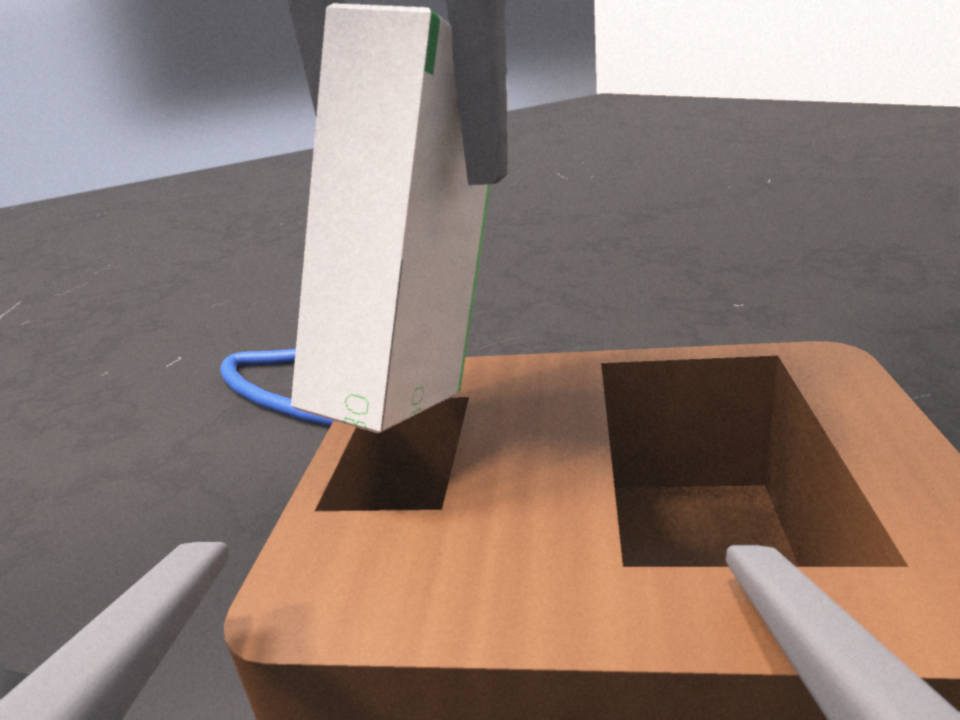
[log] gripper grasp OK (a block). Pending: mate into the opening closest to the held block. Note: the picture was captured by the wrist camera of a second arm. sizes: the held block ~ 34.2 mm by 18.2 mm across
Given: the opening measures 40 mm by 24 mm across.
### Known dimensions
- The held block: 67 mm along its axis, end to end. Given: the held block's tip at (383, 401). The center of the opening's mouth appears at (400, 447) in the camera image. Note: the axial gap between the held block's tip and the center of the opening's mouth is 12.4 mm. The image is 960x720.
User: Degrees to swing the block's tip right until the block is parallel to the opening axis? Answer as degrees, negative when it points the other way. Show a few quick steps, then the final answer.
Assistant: Tip at (383, 401)
50 mm back along its center line: (415, 138)
If it were straight, that would be at (331, 138)
The difference has a component of 84.9 px right
At about 5.84 px/mm, that's 84.9 / 5.84 = 14.5 mm
Its upper end leans asin(14.5 / 50) = 17° that way, so its tip points left
Answer: +17
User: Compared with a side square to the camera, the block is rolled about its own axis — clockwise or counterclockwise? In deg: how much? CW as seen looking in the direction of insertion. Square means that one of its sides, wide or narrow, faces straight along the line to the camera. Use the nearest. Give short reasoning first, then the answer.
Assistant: Across its tip, its midline runs from (347, 392) to (421, 412)
Square to the camera, that would run from (340, 397) to (425, 406)
So it's rolled about 28° clockwise
Answer: 28 deg clockwise
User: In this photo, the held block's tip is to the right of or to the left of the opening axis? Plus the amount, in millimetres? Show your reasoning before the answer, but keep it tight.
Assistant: Tip at (383, 401), opening at (400, 447)
Gap along the axis ≈ 12.4 mm
Pushed straight in, it lands at (393, 453)
Its miss has a component of 8.0 px left
Scale that way ≈ 4.91 px/mm
Offset = 8.0 / 4.91 = 1.6 mm
Answer: 1.6 mm left
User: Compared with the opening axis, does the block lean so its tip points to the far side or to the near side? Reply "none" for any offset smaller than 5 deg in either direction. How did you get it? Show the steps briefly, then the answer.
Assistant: If it were straight, the block would be seen about 61° from end-on
It's seen about 73° from end-on
Its upper end leans 73 - 61 = 12° to the far side, so its tip points to the near side
Answer: Near side
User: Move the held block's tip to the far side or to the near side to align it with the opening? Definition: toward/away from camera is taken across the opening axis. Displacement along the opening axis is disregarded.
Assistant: Far side
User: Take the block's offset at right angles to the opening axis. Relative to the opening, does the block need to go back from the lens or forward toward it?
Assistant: Back from the lens, 1.8 mm.
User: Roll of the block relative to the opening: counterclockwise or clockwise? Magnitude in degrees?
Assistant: 16 deg clockwise
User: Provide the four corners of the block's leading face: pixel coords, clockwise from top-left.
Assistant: (297, 410), (387, 377), (455, 395), (378, 433)
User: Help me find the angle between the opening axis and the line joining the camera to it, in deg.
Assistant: 57
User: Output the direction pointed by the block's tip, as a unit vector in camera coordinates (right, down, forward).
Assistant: [-0.15, 0.96, 0.22]
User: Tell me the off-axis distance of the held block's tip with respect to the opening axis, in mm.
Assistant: 2.4
